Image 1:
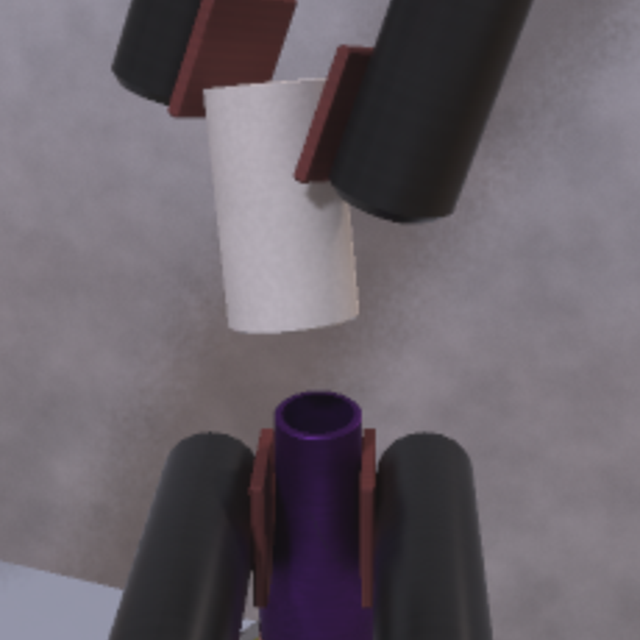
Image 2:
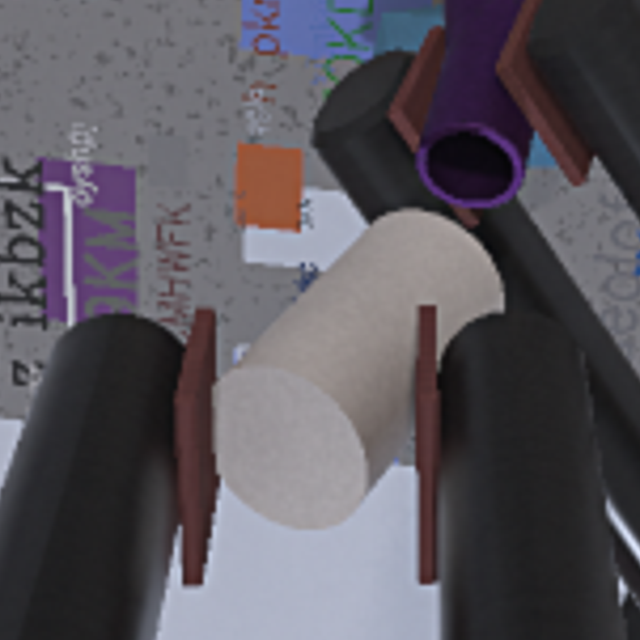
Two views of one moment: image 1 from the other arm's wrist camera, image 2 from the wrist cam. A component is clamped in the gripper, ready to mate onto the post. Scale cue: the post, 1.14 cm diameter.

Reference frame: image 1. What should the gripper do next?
Tilt the component's rear end 5 degrees to the right and 18 degrees toward the viewer, pivoting on its leading end. Shift the component 2.9 mm to the right and 1.2 mm away from the viewer. Then guide it straight on.
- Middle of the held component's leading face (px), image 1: (294, 320)
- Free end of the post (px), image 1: (318, 413)
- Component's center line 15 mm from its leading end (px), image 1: (282, 199)
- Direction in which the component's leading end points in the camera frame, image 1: [0.09, 0.99, 0.12]
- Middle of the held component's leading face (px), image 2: (429, 283)
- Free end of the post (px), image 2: (469, 167)
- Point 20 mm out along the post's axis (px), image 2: (434, 305)
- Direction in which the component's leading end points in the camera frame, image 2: [0.41, -0.33, 0.85]
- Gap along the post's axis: 14.4 mm
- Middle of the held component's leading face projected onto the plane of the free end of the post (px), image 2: (454, 186)
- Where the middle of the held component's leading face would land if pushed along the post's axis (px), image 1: (295, 419)

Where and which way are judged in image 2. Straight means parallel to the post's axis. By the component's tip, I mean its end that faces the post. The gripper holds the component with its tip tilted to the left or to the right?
The tip is tilted to the right.

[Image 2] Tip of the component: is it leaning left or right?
Right.
